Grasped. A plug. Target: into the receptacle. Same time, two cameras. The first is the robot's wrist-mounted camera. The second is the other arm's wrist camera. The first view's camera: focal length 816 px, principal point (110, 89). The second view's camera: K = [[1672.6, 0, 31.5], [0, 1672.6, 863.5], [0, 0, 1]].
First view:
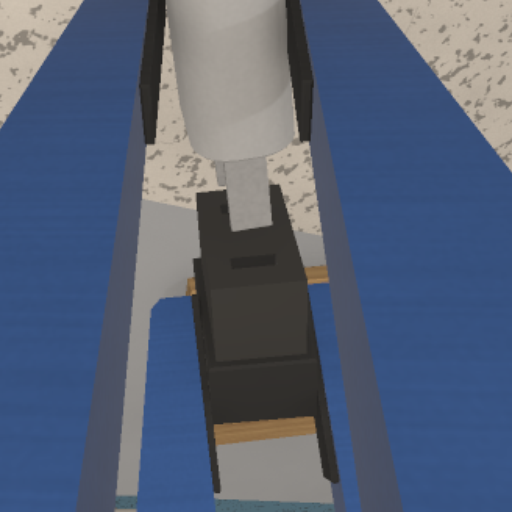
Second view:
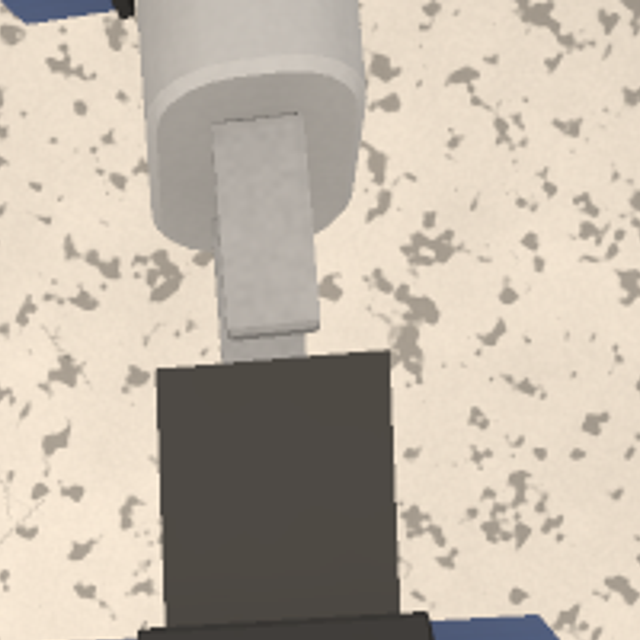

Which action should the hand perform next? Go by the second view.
Tilt the plug's back end 2.3° right and 6.0° to the near side, pivoting on its tip. Roll it 3.1° clockwise, as seen from its back end. Shift the plug 3 mm to the near side. Then guide it straight in.
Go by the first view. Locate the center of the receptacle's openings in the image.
(247, 233)
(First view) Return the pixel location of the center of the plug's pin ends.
(243, 204)
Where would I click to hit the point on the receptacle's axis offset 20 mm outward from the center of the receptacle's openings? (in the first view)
(243, 135)
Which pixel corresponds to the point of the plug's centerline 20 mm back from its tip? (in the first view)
(232, 97)
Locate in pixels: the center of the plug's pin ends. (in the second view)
(270, 374)
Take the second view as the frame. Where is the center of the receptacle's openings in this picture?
(273, 412)
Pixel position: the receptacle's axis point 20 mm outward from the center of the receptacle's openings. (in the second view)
(262, 131)
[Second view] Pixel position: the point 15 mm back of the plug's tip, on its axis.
(255, 180)
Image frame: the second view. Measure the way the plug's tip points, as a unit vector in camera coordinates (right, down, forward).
[0.06, 0.99, -0.15]
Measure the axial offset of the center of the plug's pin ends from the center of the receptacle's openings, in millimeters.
4
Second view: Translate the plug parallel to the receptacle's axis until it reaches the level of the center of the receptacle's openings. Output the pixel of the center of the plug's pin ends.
(272, 424)
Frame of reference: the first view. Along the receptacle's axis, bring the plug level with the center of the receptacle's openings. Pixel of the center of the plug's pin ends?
(244, 220)
